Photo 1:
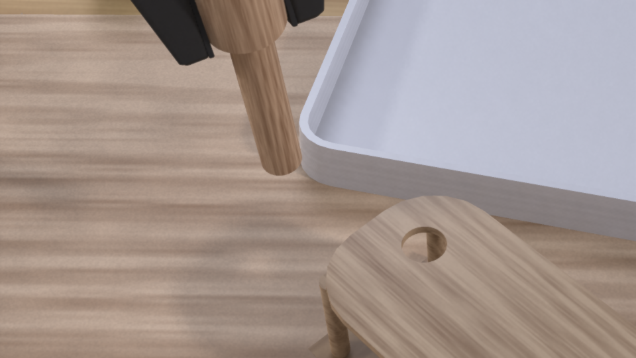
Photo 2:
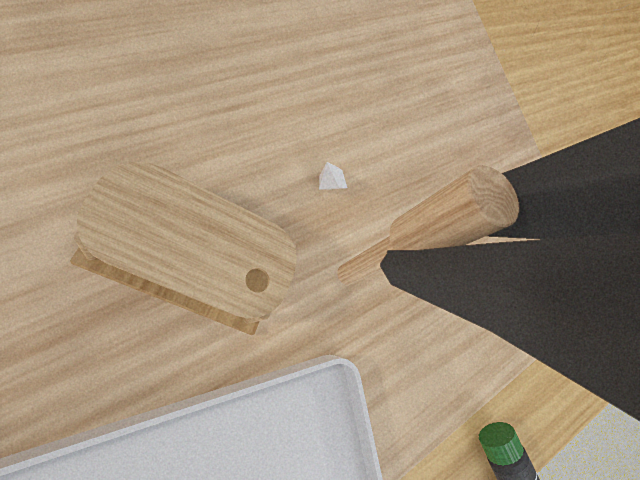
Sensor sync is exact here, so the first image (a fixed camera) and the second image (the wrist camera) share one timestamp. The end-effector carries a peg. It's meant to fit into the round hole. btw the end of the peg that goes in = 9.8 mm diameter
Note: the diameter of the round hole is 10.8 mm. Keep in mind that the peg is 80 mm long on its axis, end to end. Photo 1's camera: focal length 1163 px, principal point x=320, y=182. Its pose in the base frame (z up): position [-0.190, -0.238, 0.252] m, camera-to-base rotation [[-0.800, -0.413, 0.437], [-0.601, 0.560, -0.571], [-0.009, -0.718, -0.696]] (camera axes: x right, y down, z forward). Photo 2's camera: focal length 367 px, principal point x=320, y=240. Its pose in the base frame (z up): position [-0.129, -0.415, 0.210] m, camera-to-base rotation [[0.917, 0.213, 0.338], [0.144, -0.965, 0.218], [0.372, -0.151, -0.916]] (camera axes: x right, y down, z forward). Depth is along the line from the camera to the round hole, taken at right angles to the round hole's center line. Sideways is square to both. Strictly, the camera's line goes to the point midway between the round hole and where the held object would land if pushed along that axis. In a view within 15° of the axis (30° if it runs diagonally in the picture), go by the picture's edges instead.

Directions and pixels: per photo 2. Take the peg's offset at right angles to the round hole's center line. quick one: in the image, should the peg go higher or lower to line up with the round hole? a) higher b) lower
a
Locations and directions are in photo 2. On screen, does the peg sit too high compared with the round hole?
No
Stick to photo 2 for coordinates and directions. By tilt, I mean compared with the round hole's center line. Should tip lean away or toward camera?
away
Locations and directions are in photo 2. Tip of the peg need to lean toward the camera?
No
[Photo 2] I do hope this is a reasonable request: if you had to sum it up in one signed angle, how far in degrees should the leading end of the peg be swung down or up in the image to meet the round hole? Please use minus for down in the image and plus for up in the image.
+4°
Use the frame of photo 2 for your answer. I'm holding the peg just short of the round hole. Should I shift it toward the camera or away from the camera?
I should shift it toward the camera.
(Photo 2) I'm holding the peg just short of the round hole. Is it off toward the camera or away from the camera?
It's off away from the camera.
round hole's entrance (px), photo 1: x=424, y=244
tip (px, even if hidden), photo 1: x=282, y=160
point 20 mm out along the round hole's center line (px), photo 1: x=420, y=188
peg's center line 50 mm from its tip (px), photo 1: x=242, y=9
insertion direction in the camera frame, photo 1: [0.10, 0.66, 0.75]
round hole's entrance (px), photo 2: x=257, y=280
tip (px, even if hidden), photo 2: x=346, y=274
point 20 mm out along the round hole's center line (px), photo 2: x=271, y=271
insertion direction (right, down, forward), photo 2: [-0.41, 0.26, 0.87]
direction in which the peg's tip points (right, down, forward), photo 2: [-0.40, 0.33, 0.85]
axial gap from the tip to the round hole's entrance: 15 mm
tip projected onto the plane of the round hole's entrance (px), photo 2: x=331, y=280
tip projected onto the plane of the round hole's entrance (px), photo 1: x=289, y=201
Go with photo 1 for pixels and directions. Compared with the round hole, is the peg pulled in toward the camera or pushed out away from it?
Pushed out
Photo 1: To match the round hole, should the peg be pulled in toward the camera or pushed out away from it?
Pulled in
